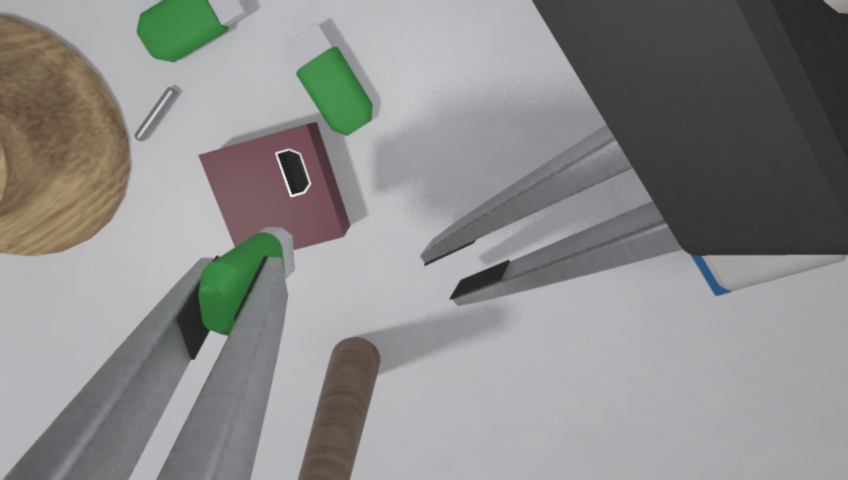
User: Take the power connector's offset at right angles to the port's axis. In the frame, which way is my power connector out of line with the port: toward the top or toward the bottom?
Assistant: bottom
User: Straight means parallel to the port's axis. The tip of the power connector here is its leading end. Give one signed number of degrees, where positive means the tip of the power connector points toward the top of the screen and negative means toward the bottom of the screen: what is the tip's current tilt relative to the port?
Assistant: 2
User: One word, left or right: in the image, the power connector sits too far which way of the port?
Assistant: right
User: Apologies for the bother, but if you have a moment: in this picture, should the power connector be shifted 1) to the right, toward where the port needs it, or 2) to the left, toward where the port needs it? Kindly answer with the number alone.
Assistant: 2
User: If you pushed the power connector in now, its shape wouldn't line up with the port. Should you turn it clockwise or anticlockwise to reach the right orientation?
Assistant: Turn it anticlockwise.
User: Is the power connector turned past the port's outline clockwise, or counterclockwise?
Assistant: clockwise
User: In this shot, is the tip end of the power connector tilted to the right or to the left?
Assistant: It's tilted to the right.
